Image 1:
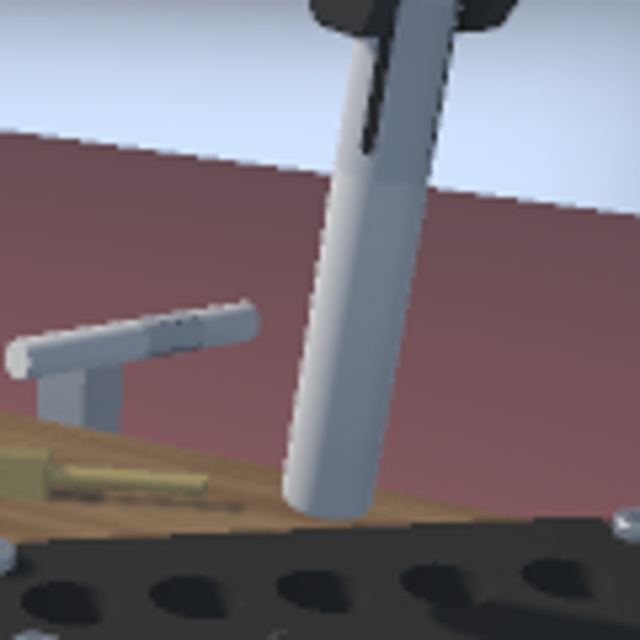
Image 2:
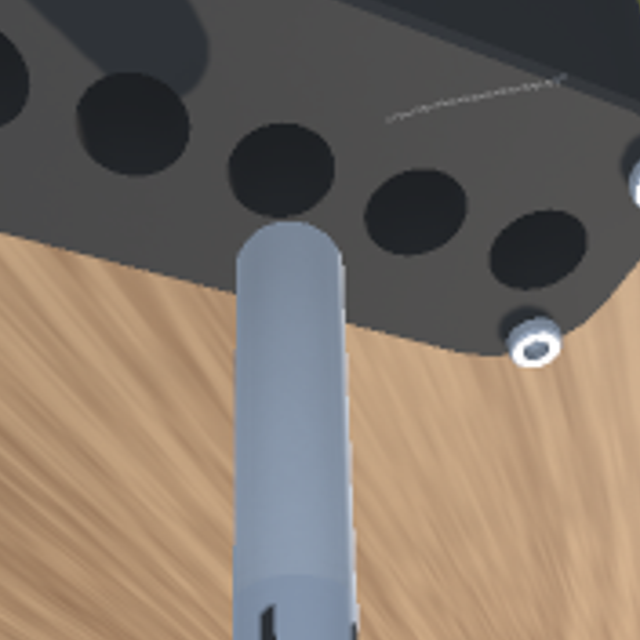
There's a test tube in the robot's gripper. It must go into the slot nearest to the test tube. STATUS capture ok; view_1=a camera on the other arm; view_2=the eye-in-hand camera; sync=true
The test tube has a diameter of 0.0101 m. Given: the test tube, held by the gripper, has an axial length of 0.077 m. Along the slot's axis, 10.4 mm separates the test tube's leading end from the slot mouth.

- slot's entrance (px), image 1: (322, 591)
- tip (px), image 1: (325, 503)
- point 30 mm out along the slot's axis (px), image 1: (354, 343)
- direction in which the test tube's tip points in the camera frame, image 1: [-0.10, 0.92, 0.37]
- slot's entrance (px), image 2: (281, 172)
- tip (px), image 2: (289, 260)
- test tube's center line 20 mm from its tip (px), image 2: (292, 428)
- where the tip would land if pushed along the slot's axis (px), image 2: (282, 183)
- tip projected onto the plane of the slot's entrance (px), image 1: (315, 586)
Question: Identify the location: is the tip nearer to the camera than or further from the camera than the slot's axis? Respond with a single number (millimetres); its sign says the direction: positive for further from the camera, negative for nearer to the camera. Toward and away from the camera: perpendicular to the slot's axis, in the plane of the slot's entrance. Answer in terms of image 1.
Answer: +1
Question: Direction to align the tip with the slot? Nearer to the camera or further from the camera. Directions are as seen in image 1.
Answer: nearer
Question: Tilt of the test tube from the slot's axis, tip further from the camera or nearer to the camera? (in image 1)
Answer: nearer
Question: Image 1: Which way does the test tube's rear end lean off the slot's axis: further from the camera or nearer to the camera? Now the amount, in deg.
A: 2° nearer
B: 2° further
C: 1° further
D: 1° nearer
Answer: B
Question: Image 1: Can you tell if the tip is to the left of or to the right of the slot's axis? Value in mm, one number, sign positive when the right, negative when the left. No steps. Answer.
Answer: -1
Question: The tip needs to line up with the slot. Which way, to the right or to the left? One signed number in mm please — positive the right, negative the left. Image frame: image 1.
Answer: +1
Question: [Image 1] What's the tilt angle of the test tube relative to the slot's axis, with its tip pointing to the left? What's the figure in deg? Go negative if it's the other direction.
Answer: +2
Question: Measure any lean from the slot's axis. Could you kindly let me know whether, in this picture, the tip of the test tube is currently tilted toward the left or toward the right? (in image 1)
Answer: The tip is tilted toward the left.
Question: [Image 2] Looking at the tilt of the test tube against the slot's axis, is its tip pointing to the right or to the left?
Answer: right
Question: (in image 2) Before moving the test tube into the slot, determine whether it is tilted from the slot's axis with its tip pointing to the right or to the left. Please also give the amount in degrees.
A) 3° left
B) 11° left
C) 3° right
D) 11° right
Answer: C
